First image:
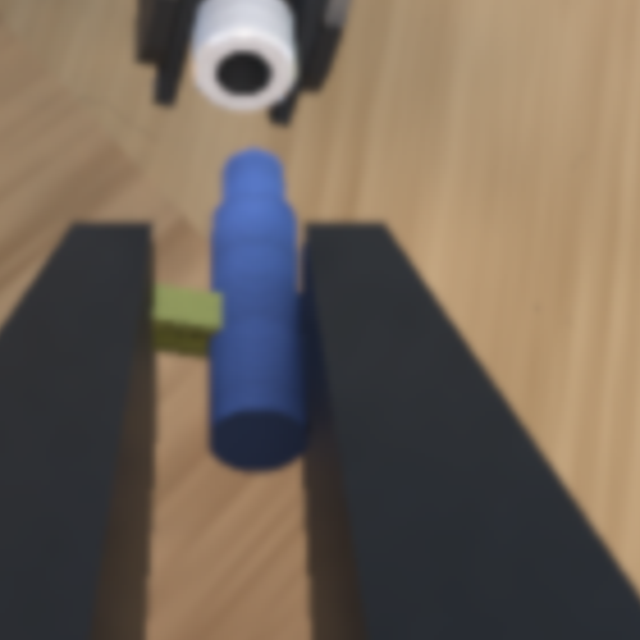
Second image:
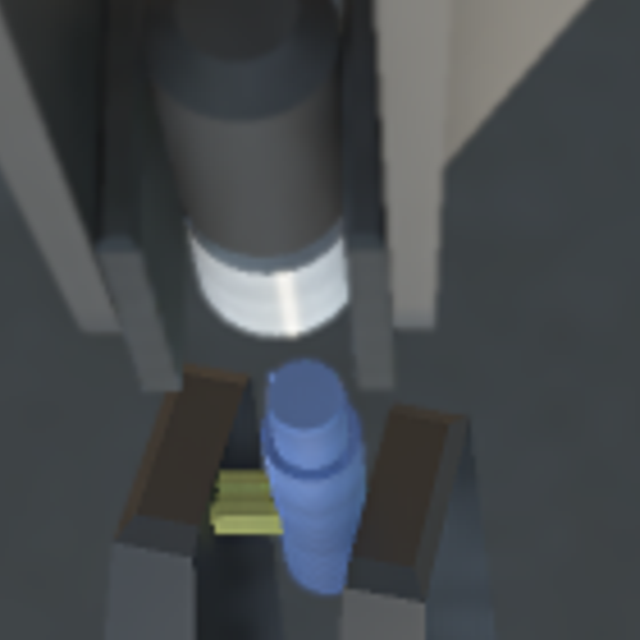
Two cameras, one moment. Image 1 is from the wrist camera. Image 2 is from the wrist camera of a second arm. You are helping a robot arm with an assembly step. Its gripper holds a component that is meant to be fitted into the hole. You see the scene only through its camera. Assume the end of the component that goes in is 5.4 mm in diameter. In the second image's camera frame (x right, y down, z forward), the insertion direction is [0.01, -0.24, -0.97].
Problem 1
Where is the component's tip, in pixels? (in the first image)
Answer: (253,171)
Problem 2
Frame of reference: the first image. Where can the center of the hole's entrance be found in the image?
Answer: (243,73)
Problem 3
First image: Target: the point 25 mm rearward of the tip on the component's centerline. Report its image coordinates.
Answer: (257,390)
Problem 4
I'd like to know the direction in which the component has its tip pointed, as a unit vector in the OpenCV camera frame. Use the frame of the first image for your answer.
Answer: [0.00, -0.66, 0.75]
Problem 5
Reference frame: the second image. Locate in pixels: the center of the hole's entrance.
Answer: (279,263)
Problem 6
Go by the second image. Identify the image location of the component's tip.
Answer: (304,394)
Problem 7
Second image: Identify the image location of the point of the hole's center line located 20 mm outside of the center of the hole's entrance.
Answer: (302,407)
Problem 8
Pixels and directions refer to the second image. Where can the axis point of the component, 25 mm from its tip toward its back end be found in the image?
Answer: (326,529)
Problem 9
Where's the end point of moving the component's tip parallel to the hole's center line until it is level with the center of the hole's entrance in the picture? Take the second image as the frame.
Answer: (286,282)
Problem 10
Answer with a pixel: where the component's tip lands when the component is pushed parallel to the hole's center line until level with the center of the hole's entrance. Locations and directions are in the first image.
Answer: (251,64)
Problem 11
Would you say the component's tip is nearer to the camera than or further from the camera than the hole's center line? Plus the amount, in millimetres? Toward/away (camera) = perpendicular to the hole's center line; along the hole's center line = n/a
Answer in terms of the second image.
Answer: Nearer, 1.3 mm
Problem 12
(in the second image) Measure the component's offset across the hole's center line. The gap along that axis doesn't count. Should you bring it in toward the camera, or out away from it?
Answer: Out away from it
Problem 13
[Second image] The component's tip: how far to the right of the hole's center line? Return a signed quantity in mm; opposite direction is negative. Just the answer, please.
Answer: 0.3
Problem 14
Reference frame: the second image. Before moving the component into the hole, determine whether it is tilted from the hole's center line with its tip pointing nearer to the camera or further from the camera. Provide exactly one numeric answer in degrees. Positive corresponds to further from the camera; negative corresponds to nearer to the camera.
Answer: 0
